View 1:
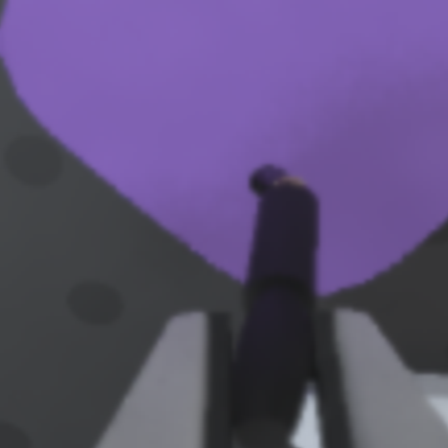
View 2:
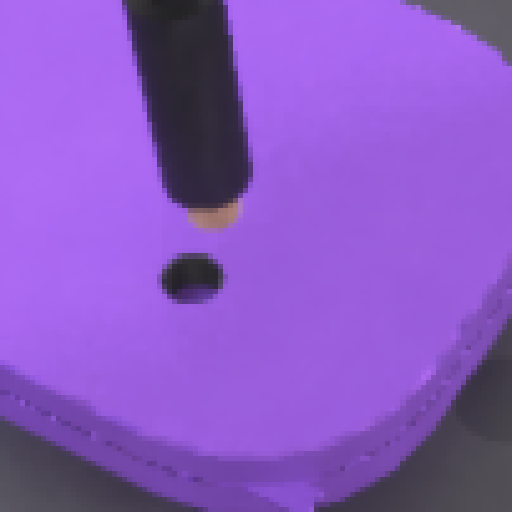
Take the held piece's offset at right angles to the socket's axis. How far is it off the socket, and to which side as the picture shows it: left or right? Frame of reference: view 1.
2.8 mm to the right
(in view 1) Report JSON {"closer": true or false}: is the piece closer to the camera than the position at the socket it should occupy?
{"closer": true}
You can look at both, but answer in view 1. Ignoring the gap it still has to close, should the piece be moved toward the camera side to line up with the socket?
No
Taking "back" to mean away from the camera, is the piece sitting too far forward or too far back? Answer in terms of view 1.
too far forward
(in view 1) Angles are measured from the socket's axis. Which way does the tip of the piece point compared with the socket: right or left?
Right
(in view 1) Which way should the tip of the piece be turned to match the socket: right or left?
Left
